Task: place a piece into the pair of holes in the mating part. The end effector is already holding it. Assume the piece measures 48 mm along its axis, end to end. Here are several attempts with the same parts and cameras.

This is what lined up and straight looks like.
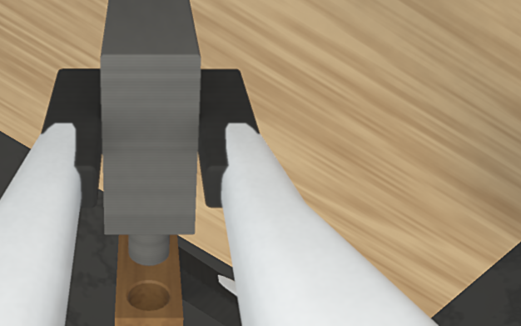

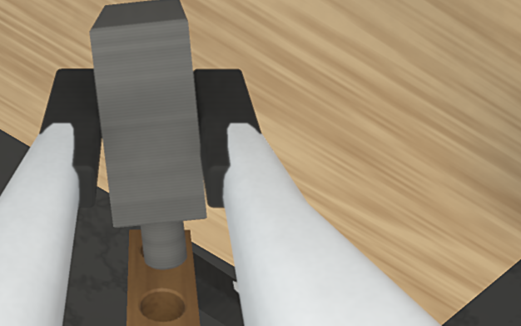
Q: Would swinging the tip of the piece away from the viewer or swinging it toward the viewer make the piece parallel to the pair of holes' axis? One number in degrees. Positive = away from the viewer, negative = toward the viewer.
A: 12
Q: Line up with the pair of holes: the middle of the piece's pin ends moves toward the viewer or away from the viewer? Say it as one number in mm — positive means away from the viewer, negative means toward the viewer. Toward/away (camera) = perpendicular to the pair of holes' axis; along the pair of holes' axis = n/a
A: -3
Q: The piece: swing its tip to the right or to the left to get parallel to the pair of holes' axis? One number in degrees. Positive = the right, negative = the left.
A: -7
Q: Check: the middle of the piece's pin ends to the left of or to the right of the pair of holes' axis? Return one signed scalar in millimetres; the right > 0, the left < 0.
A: 1
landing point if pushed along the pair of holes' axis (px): (164, 266)

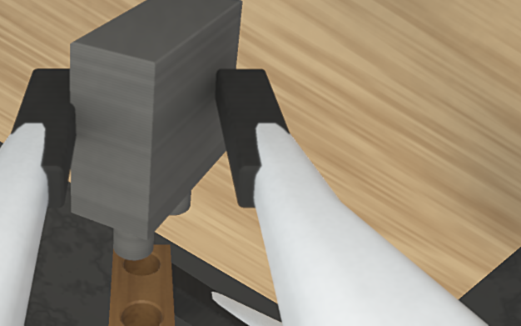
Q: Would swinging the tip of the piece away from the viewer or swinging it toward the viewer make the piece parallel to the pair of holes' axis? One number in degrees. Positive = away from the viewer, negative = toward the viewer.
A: -2
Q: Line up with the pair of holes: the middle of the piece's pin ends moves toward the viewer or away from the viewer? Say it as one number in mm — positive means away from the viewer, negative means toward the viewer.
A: -1
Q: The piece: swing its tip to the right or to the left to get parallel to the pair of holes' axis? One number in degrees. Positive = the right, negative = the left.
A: 2
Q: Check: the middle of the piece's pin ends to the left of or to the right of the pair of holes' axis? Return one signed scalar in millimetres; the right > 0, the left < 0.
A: 3
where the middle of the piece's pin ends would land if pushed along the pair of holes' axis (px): (153, 284)

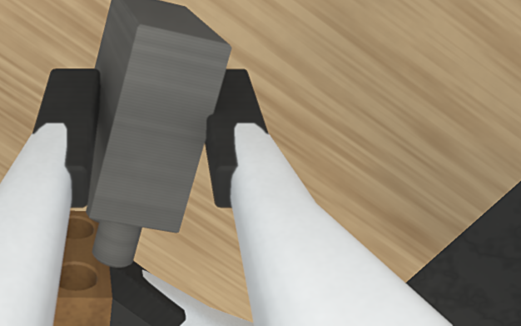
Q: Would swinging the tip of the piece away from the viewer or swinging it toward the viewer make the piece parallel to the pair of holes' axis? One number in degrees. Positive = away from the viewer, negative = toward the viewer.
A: 6
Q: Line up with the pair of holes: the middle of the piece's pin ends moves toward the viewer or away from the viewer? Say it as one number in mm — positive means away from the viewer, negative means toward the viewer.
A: 0
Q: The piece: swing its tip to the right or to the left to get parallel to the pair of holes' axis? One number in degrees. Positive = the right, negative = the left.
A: 9
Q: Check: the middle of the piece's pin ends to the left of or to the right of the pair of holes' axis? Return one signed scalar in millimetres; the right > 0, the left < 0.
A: 7
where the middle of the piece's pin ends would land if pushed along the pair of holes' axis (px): (106, 251)
